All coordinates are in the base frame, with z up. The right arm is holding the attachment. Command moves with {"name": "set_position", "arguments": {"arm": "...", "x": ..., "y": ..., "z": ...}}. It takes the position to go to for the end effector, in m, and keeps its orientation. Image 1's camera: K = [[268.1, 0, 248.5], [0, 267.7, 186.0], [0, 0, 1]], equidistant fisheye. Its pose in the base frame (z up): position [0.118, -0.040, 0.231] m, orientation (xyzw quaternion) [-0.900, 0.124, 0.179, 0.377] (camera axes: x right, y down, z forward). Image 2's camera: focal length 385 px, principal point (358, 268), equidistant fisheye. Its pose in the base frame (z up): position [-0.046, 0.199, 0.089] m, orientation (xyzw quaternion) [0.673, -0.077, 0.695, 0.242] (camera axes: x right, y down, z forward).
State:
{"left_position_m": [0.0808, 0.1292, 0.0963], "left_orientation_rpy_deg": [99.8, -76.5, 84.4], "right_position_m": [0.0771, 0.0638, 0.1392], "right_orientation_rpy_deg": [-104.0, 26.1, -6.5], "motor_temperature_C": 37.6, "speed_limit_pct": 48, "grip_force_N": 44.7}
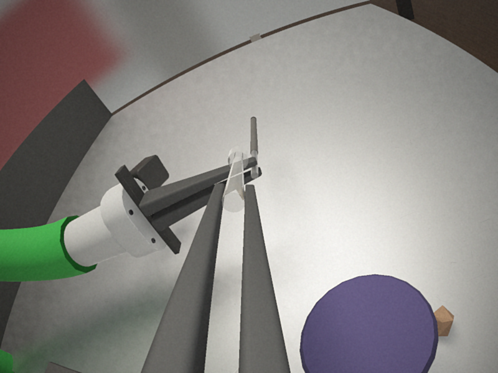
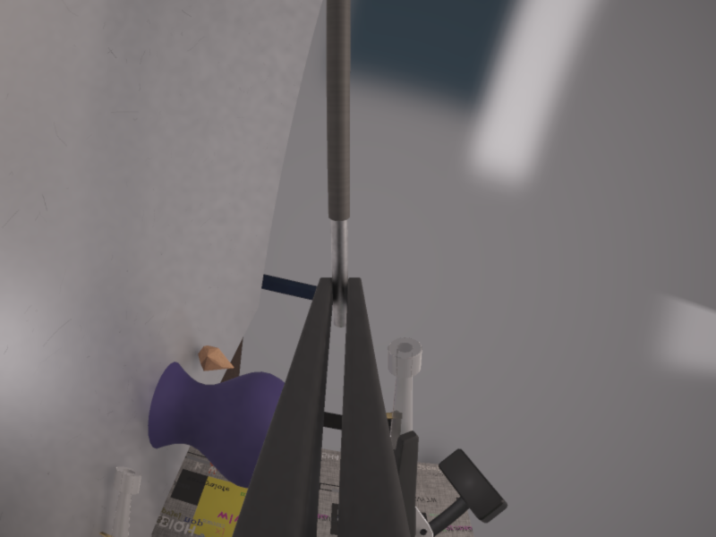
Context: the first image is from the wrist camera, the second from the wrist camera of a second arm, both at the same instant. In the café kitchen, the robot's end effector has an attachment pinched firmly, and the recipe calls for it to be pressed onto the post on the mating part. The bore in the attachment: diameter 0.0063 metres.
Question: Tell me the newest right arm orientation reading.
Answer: [-104.0, 26.1, -6.5]
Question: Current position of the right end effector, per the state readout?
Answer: [0.0771, 0.0638, 0.1392]
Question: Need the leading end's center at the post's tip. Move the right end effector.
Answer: {"name": "set_position", "arguments": {"arm": "right", "x": 0.0779, "y": 0.0687, "z": 0.1120}}
